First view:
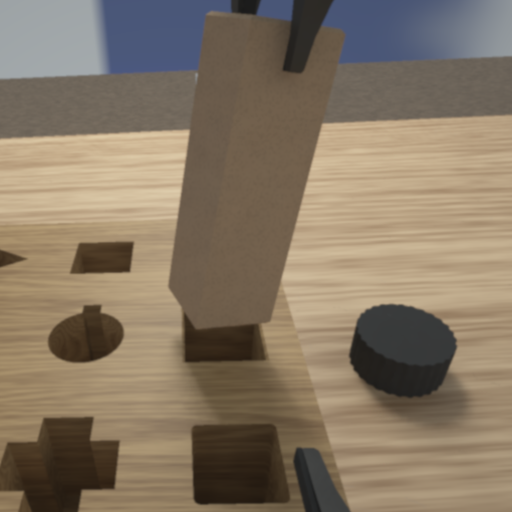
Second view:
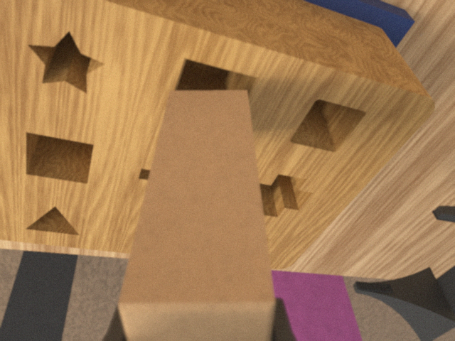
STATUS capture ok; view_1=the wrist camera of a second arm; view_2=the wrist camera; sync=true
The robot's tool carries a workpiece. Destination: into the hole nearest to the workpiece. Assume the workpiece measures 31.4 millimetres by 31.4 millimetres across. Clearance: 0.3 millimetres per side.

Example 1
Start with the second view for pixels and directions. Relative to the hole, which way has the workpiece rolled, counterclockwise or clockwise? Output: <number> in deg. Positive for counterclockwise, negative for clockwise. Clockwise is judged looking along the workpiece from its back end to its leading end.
+19
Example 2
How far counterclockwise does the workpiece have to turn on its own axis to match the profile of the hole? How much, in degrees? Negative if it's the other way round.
-19
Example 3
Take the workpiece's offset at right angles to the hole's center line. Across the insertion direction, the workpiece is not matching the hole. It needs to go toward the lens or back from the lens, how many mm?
Toward the lens, 2.1 mm.
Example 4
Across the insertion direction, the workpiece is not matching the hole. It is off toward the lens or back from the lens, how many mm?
Back from the lens, 2.1 mm.
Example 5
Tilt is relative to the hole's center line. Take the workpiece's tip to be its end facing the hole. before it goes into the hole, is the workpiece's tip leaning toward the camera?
no
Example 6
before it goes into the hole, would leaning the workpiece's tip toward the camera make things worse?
no
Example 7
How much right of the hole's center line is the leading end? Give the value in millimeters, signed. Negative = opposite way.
-1.6
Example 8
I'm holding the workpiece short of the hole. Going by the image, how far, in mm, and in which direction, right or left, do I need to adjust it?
1.6 mm, right
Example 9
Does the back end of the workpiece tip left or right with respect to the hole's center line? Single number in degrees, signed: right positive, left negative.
-4
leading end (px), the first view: x=216, y=306
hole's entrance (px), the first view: x=222, y=332
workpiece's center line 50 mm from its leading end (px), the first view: x=240, y=185
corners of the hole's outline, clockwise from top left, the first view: x=183, y=309, x=255, y=307, x=266, y=358, x=184, y=360
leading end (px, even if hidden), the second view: x=209, y=122
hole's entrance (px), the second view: x=210, y=99
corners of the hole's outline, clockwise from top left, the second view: x=186, y=60, x=257, y=79, x=231, y=132, x=167, y=118
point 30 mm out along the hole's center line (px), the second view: x=215, y=145
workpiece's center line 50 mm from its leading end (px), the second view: x=206, y=198
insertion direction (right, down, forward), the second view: [-0.09, -0.74, 0.67]
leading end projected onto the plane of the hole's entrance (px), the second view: x=207, y=103
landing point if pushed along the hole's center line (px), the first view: x=216, y=331
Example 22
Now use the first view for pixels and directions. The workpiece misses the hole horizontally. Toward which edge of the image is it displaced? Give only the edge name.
left
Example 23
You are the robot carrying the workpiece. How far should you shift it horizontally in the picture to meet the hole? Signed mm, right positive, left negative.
+2.6 mm
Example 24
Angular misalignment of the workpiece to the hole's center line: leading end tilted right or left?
left
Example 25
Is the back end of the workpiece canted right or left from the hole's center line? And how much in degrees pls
right, 8 degrees
